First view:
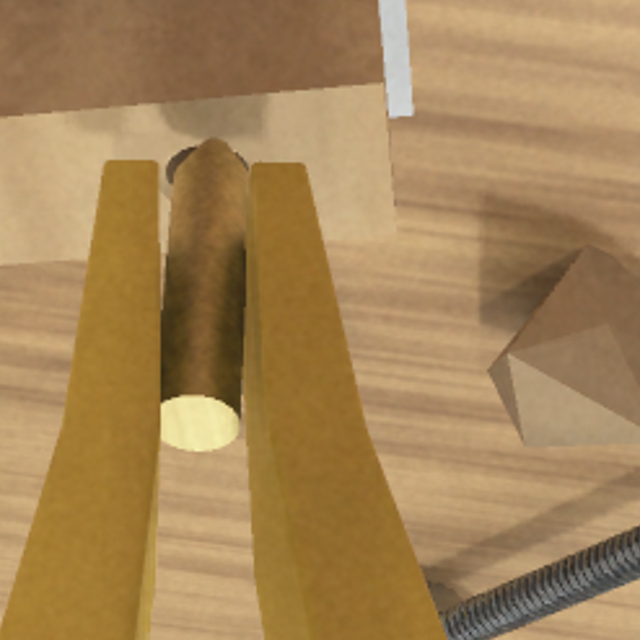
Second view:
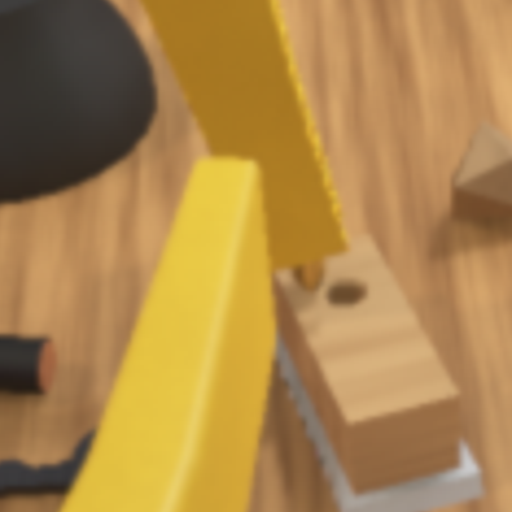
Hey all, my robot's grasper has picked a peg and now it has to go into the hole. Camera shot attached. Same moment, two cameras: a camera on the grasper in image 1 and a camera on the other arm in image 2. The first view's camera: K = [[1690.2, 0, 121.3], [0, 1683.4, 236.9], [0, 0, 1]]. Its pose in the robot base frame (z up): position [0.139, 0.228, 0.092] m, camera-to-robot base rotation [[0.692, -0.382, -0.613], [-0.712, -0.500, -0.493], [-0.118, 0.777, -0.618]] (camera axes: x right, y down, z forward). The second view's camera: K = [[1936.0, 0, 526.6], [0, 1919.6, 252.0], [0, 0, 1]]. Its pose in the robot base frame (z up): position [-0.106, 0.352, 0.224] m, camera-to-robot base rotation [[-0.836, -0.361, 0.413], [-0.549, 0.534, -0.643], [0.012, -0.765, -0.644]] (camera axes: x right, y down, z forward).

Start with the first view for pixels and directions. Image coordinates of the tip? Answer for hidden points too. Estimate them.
(214, 150)
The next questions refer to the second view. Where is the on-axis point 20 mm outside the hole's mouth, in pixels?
(335, 198)
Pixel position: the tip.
(312, 287)
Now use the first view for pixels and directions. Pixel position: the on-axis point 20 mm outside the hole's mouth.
(203, 374)
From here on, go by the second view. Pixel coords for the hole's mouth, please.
(344, 291)
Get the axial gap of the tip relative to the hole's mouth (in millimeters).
1.6 mm
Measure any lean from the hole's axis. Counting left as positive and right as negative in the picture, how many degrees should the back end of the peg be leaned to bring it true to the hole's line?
-5.2°
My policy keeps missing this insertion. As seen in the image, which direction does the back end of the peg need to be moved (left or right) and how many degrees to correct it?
Right, 5.2 degrees
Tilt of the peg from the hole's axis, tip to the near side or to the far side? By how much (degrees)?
Far side, 2.4 degrees
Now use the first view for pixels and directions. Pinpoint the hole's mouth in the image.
(207, 179)
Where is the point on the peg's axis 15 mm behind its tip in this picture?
(205, 284)
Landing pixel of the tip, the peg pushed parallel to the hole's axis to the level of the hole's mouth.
(214, 136)
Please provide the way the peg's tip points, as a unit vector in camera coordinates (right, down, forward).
[0.08, -0.71, 0.70]
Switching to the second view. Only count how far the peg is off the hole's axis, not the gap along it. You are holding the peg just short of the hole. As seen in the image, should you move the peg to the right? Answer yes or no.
Yes
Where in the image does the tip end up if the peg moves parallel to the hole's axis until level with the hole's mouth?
(313, 294)
